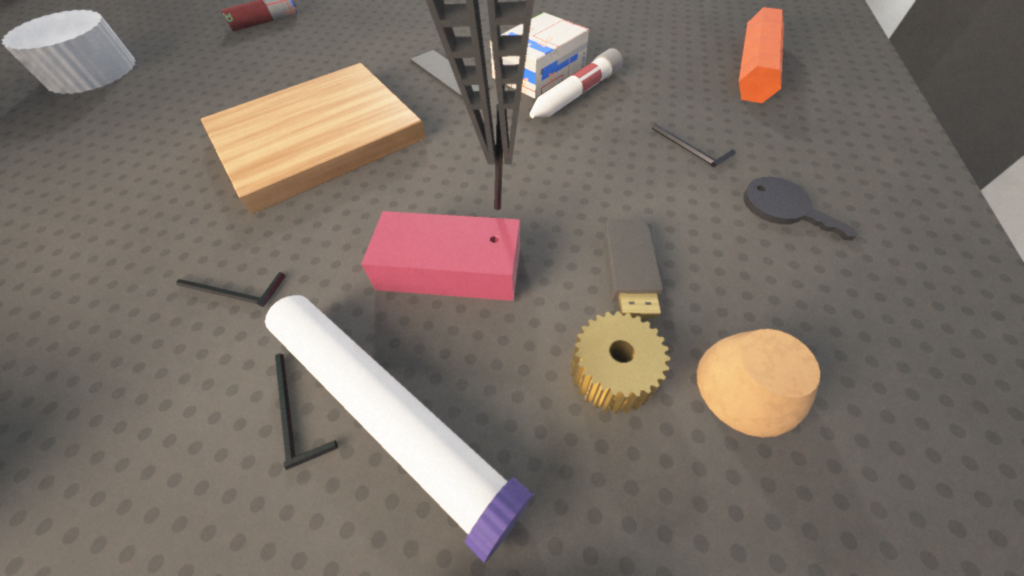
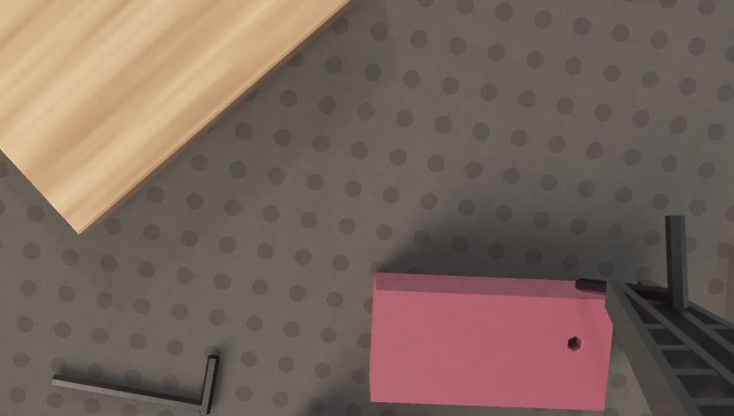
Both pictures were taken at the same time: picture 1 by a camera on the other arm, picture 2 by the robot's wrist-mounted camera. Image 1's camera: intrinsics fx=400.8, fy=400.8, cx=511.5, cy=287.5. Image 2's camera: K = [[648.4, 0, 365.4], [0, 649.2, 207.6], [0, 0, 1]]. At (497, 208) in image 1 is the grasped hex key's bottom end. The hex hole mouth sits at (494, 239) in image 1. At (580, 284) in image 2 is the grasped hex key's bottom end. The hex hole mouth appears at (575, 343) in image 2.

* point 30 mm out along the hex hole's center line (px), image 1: (488, 179)
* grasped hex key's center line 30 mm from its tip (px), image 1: (499, 137)
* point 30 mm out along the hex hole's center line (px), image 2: (625, 397)
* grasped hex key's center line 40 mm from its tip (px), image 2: (674, 297)
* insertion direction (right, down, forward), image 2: [-0.02, -0.14, 0.99]
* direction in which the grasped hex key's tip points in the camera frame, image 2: [-0.08, 0.06, 0.99]
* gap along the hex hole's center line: 2 mm
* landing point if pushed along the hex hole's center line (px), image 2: (578, 282)
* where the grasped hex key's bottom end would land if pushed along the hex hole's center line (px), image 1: (497, 211)
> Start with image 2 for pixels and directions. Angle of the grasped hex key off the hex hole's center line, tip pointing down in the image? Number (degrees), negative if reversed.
12
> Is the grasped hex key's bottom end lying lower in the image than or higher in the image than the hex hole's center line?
higher
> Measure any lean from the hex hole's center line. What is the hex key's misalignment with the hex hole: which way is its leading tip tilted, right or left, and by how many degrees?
Left, 4 degrees
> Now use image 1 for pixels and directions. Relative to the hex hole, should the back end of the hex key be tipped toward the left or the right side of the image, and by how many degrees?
Toward the left side, 6 degrees
